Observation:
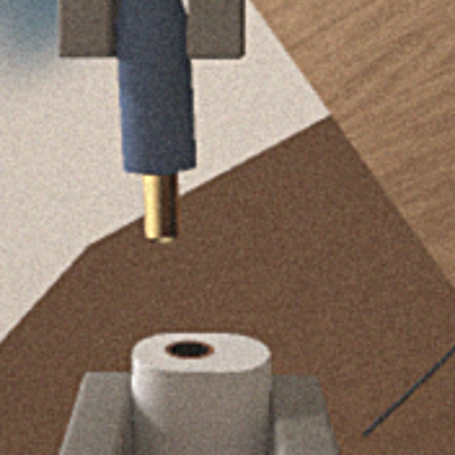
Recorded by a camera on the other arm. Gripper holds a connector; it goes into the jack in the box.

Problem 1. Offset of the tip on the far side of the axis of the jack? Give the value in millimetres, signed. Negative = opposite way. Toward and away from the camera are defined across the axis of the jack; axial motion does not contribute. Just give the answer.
1.1

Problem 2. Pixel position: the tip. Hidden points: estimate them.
[163, 238]

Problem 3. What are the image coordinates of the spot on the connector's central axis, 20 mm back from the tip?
[156, 108]

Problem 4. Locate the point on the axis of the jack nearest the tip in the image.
[190, 240]

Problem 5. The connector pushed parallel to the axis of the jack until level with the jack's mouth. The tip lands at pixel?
[163, 347]

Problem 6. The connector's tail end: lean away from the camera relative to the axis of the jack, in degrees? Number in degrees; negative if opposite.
-1

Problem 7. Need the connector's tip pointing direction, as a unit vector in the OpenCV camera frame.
[0.05, 1.00, 0.05]

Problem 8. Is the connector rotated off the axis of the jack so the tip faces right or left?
Right

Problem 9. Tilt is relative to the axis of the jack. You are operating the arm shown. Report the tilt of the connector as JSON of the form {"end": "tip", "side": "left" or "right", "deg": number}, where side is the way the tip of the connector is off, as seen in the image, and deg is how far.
{"end": "tip", "side": "right", "deg": 3}

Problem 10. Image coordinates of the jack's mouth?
[189, 349]

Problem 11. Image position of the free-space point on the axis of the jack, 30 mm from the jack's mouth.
[191, 153]
